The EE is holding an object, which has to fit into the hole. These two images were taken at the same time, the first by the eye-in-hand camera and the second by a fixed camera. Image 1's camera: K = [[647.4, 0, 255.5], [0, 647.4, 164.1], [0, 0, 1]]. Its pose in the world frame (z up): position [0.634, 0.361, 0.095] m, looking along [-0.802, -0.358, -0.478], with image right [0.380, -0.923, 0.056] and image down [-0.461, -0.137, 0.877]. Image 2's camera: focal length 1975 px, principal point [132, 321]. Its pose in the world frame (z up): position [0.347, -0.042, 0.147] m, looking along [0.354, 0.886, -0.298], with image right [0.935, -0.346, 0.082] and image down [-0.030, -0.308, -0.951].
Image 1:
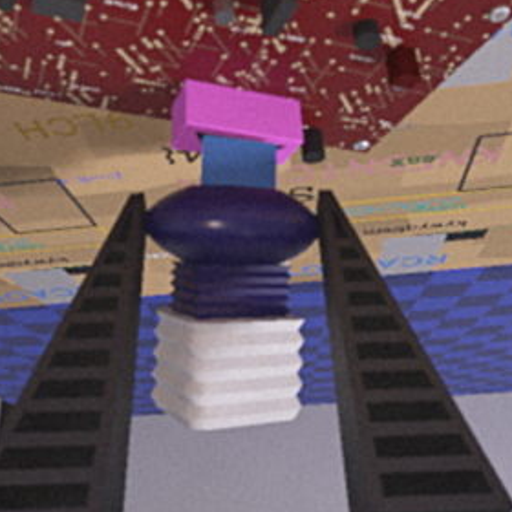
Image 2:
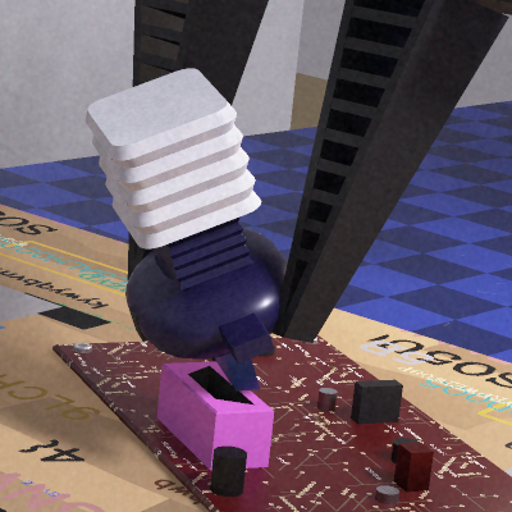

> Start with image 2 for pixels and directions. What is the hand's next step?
Swing the object's tail end 19° right and 14° to the far side, pivoting on its leading end. Roll it 7° counterclockwise, as seen from its tail end. Move the object 3.8 mm left and 4.2 mm to the near side. Then guide it straight in.
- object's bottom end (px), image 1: [236, 140]
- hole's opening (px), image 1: [237, 145]
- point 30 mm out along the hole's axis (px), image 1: [243, 261]
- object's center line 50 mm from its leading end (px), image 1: [226, 355]
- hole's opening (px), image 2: [216, 385]
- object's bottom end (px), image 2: [236, 373]
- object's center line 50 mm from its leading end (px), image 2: [172, 161]
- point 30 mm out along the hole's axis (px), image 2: [230, 245]
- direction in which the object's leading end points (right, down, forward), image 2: [0.27, 0.84, 0.47]
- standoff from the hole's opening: 1.7 mm
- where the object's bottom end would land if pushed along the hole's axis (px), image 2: [235, 381]
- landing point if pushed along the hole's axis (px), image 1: [236, 134]
